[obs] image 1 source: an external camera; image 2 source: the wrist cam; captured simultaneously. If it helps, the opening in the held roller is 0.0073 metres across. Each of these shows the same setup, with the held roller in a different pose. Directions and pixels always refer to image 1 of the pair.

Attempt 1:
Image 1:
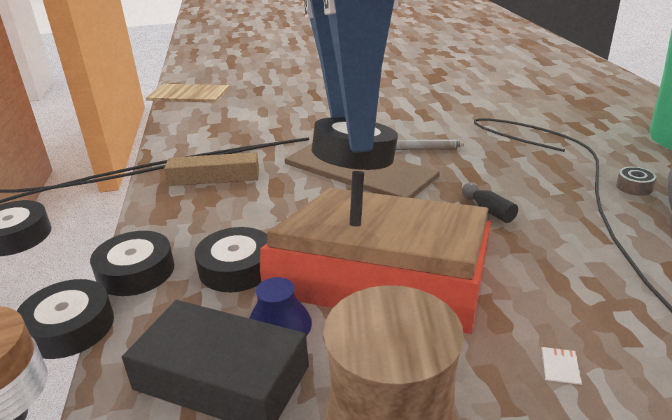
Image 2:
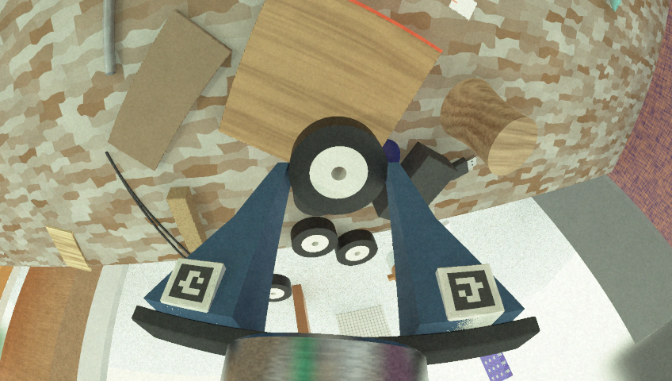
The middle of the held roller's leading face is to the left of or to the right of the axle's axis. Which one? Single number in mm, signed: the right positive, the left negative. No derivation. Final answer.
-3.9

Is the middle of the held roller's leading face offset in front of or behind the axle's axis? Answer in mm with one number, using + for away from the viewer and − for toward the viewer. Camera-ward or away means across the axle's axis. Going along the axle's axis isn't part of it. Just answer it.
-0.3
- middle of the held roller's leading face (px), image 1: (352, 155)
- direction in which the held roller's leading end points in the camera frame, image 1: [-0.13, 0.91, 0.39]

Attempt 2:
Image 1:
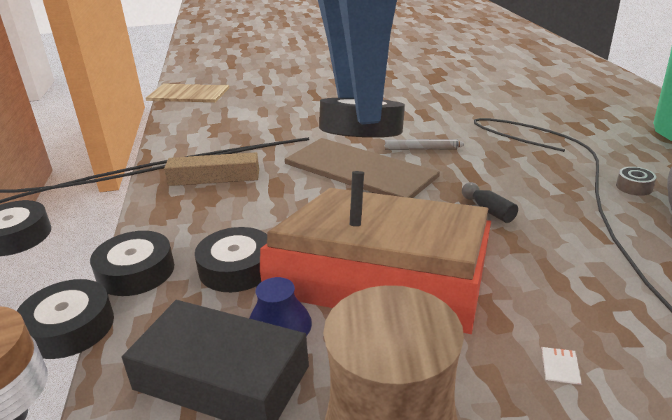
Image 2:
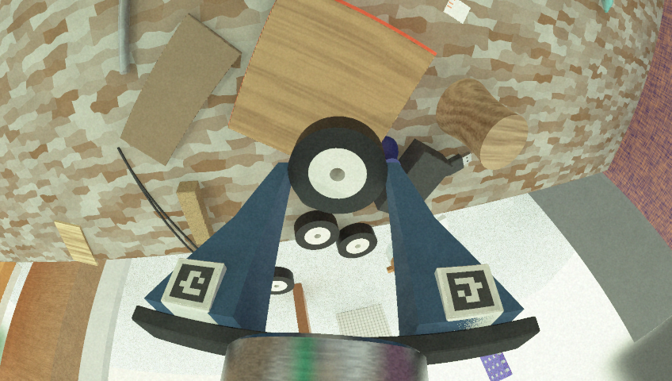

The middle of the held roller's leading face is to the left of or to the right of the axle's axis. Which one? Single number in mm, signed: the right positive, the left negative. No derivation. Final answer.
0.0

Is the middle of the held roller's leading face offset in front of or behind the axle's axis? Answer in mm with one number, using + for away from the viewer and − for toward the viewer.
0.0
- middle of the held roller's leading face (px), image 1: (360, 130)
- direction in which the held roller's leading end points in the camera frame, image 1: [-0.05, 0.96, 0.29]

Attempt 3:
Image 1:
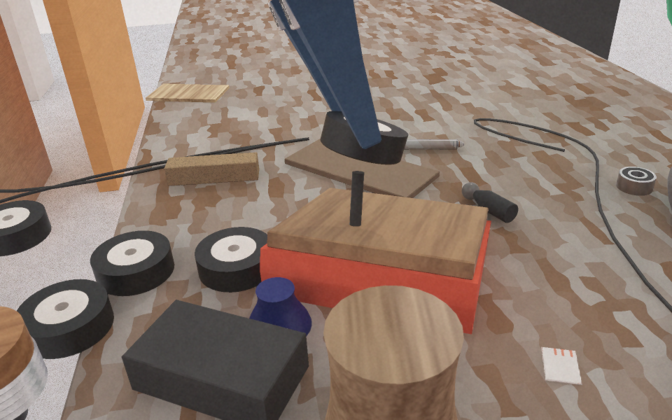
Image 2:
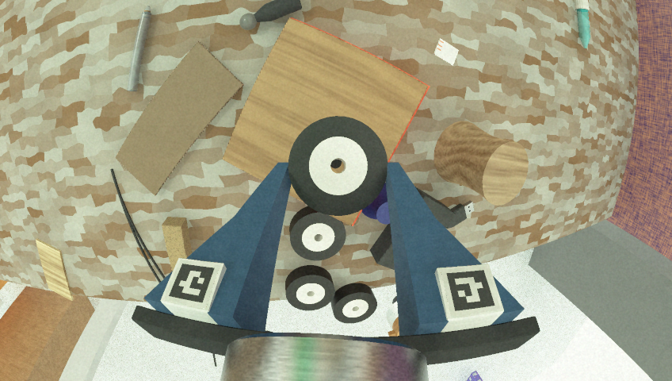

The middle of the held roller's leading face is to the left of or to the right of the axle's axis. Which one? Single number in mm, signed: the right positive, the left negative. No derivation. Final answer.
0.4

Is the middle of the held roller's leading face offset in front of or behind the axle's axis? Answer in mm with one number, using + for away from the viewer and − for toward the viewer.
-1.7
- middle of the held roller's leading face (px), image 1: (360, 150)
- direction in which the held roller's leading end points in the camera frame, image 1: [-0.24, 0.91, 0.33]
